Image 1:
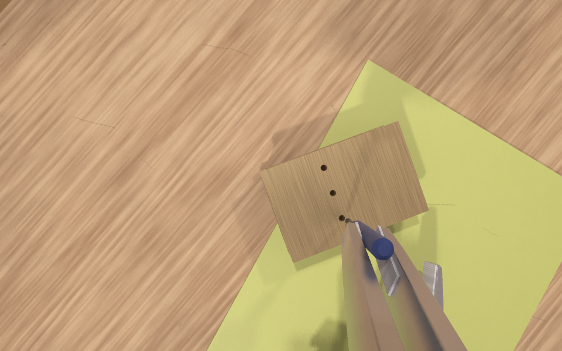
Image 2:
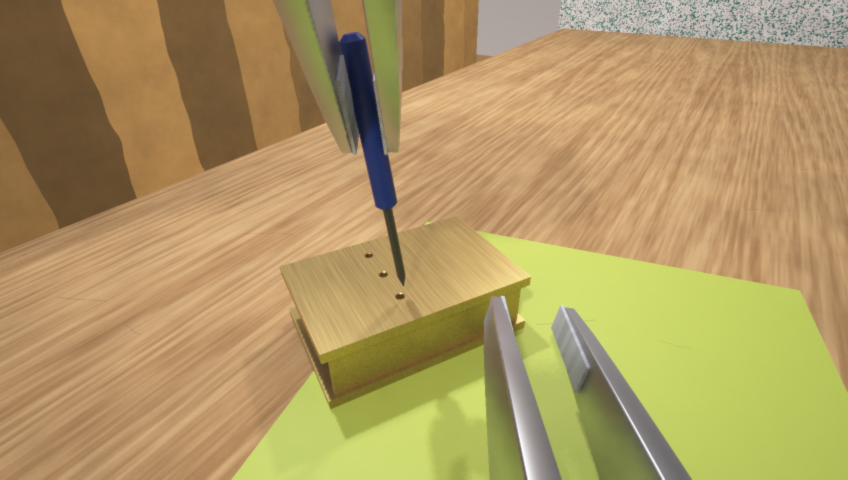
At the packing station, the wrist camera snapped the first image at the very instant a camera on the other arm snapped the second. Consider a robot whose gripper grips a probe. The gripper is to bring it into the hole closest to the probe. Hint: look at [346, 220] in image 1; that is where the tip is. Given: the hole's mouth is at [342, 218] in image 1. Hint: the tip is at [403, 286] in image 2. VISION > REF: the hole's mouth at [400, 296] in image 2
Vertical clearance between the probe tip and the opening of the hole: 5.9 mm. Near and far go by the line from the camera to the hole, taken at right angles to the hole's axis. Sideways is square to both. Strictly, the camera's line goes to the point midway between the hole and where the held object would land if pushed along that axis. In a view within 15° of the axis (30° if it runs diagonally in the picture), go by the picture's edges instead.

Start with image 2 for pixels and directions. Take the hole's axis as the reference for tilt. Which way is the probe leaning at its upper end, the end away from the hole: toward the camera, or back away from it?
Back away from it
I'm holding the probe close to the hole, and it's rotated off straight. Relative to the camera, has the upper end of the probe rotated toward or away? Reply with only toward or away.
away
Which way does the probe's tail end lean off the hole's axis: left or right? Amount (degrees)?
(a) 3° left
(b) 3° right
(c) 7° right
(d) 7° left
d
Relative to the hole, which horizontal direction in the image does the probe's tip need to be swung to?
Left
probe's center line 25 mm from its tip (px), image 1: [352, 224]
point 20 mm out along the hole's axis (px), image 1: [349, 222]
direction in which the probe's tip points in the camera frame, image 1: [0.04, 0.01, 1.00]
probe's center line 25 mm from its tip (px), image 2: [393, 237]
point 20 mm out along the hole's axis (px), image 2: [397, 259]
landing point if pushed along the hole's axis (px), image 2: [404, 296]
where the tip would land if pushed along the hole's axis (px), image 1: [344, 218]
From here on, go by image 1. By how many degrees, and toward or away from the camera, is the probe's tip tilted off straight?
7 degrees, away from the camera.
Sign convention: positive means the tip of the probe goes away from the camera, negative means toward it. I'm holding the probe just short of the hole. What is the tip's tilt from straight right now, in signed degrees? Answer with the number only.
7
